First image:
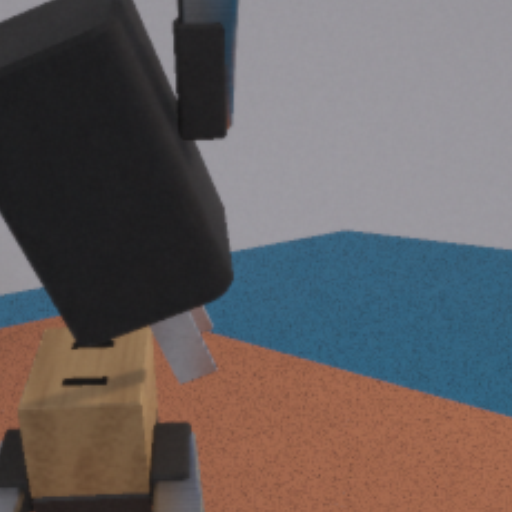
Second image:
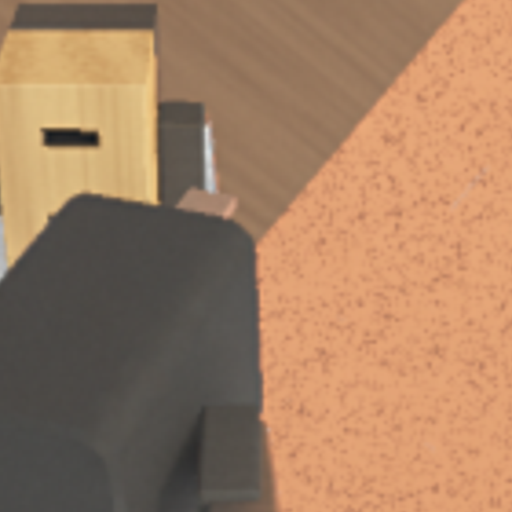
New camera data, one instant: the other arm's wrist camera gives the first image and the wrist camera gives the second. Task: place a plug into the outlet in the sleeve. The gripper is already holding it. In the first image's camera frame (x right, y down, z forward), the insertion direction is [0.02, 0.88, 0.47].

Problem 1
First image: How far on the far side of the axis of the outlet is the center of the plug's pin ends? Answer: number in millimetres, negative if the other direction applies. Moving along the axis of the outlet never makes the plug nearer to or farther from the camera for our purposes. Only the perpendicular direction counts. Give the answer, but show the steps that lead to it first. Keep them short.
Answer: The first image: tip at (197, 354), outlet at (89, 362)
The second image: tip at (216, 236), outlet at (73, 181)
Let g be the gap along the axis, d the offset away from the first image's camera, and s the offset to the right in the first image
s ≈ 18.1 mm
In the first image it looks -0.8 mm out along the axis: 0.87 g + 0.48 d - 0.03 s = -0.8
In the second image it looks 2.9 mm out along the axis: 0.48 g - 0.82 d - 0.3 s = 2.9
Solving: g = 4.0 mm, d = -7.8 mm
=> -7.8
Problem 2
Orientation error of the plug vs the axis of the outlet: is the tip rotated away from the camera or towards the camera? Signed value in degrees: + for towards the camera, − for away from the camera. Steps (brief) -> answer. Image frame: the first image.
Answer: If it were straight, the plug would be seen about 61° from end-on
It's seen about 59° from end-on
Its rear end leans 61 - 59 = 2° towards the camera, so its tip points away from the camera
=> -2
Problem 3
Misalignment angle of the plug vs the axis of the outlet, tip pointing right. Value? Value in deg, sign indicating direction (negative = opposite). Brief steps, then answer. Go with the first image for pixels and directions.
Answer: Tip at (197, 354)
50 mm back along its center line: (55, 73)
If it were straight, that would be at (181, 40)
The difference has a component of 128.4 px left
At about 7.34 px/mm, that's 128.4 / 7.34 = 17.5 mm
Its rear end leans asin(17.5 / 50) = 20° that way, so its tip points right
=> 20
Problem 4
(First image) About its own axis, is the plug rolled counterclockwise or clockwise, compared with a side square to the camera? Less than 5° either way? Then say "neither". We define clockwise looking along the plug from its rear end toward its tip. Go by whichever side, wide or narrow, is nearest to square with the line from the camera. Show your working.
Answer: Across its tip, its midline runs from (180, 361) to (215, 348)
Square to the camera, that would run from (180, 363) to (214, 346)
So it's rolled about 13° clockwise
=> clockwise
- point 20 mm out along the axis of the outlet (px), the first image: (76, 254)
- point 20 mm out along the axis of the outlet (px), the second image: (56, 260)
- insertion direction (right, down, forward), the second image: [-0.03, -0.52, 0.85]
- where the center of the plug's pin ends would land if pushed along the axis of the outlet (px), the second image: (217, 221)
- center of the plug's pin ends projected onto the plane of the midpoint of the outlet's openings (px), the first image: (198, 375)
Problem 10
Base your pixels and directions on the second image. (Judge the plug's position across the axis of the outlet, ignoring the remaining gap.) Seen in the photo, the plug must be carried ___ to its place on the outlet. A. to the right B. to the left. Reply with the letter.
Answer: B
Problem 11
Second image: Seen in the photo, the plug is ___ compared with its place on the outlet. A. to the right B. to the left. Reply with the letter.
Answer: A
